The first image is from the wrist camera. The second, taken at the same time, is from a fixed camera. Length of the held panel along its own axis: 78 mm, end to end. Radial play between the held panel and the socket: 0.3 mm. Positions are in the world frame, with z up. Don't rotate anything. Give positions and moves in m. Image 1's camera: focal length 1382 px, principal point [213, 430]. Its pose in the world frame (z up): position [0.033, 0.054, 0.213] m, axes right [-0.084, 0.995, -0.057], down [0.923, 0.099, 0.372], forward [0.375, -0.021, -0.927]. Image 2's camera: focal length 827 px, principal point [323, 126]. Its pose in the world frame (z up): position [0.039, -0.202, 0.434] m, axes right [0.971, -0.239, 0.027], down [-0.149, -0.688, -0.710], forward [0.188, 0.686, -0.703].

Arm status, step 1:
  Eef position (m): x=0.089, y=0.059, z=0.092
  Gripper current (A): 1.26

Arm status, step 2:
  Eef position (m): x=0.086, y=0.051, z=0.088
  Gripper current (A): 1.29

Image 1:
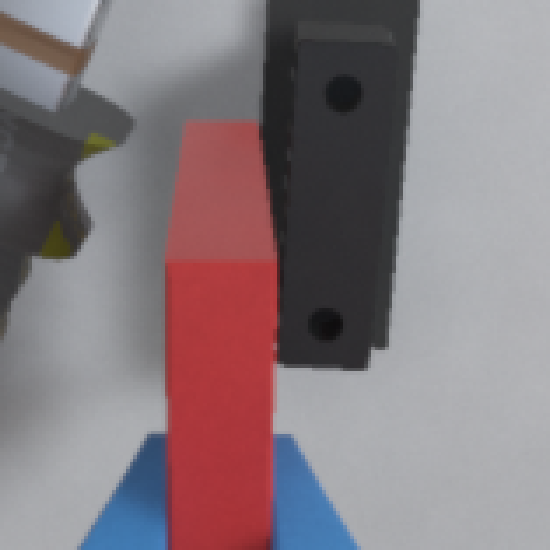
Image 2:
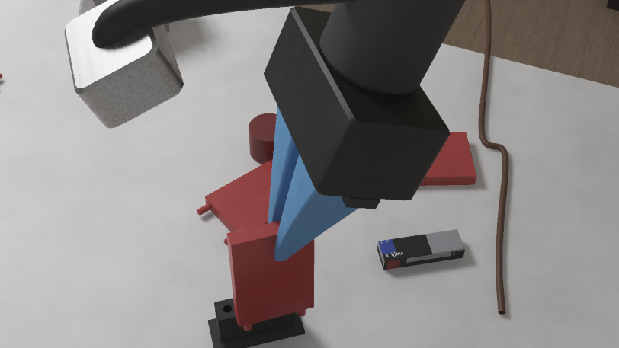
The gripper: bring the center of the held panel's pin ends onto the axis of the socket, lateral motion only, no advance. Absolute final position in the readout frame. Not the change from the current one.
x=0.077, y=0.066, z=0.088
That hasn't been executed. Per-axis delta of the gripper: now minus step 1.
x=-0.003, y=-0.008, z=-0.004
